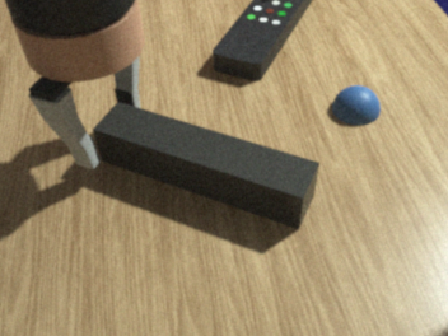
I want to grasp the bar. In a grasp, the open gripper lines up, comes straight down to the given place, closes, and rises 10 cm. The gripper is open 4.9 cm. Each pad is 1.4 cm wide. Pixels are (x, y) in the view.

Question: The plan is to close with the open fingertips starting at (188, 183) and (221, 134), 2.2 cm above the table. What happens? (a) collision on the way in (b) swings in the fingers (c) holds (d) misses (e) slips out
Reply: c
